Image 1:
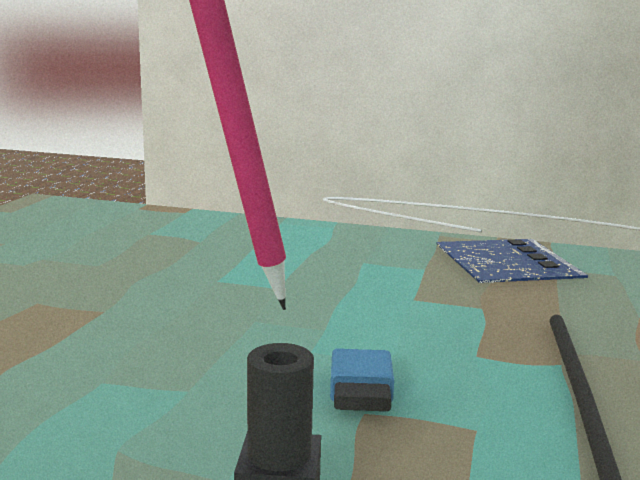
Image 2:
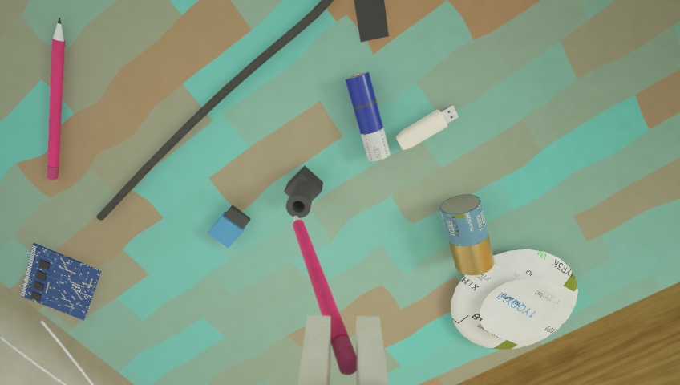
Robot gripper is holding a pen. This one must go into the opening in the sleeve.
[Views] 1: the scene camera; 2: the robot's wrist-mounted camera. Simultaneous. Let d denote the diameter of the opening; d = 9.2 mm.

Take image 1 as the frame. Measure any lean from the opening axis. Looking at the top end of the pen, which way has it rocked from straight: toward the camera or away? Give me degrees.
Toward the camera, 10°
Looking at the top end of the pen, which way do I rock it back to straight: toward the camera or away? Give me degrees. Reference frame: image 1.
Away from the camera, 10°
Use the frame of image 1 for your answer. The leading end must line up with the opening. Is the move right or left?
Left
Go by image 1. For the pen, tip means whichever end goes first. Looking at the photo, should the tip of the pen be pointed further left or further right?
It should be pointed further left.
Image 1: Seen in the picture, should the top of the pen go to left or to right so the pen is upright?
right
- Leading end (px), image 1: (284, 309)
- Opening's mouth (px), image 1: (280, 356)
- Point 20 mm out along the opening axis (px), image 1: (281, 285)
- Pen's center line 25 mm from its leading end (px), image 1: (263, 225)
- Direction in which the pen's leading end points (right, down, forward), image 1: [0.19, 0.87, 0.46]
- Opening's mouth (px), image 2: (298, 207)
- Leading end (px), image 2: (294, 214)
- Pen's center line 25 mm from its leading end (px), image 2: (300, 231)
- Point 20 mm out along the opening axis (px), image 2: (294, 219)
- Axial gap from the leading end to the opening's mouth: 13 mm
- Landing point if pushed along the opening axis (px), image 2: (297, 206)
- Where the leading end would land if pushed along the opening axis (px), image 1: (283, 356)
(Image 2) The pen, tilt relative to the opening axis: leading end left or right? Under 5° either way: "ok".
Left
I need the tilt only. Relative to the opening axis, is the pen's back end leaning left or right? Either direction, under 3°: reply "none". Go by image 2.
Right
